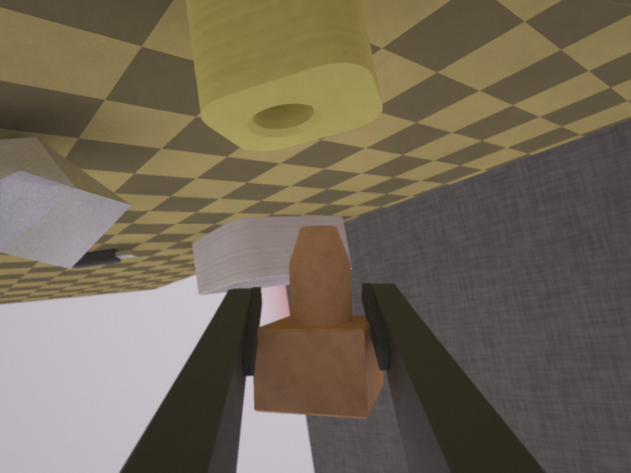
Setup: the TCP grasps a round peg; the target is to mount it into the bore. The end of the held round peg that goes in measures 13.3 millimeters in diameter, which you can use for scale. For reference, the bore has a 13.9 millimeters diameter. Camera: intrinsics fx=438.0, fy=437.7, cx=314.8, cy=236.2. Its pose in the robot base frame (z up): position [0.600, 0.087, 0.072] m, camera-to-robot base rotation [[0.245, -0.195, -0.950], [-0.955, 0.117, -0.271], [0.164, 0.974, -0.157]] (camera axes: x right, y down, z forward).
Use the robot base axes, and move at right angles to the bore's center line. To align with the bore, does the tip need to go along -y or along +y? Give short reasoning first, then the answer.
Move right ≈ -3.5 mm, along [0.27, -0.96, 0.00]
Move farther from the camera ≈ -1.6 mm, along [-0.96, -0.27, 0.00]
y: -3.5 × -0.96 + -1.6 × -0.27 = 3.8 mm
Answer: +y
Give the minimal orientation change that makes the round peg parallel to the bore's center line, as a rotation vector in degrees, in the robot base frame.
[6, 7, 0]
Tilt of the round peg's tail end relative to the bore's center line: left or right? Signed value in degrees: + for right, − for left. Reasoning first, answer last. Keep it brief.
Tip at x=318, y=227
30 mm back along its center line: x=323, y=366
If it were straight, that would be at x=342, y=367
The difference has a component of 18.7 px left
At about 4.74 px/mm, that's 18.7 / 4.74 = 3.9 mm
Its tail end leans asin(3.9 / 30) = 7° that way, so its tip points right
Answer: -7
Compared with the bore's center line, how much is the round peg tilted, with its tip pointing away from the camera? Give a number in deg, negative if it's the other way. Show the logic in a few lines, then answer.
Tip at x=318, y=227
30 mm back along its center line: x=323, y=366
If it were straight, that would be at x=342, y=367
The difference has a component of 1.9 px farther from the camera
At about 0.65 px/mm, that's 1.9 / 0.65 = 2.9 mm
Its tail end leans asin(2.9 / 30) = 6° that way, so its tip points closer to the camera
Answer: -6
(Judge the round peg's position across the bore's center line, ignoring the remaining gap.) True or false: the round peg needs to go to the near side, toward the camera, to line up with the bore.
True
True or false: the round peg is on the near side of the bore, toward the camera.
False
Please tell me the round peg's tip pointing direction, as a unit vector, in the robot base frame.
[0.13, -0.10, -0.99]
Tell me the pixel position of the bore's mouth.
x=284, y=121
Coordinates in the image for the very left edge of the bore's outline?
x=254, y=126
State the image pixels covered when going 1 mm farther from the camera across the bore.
1.9
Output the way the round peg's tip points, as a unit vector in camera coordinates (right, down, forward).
[-0.03, -1.00, 0.06]
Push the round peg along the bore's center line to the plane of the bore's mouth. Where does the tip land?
x=300, y=122
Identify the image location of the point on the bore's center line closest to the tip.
x=302, y=228
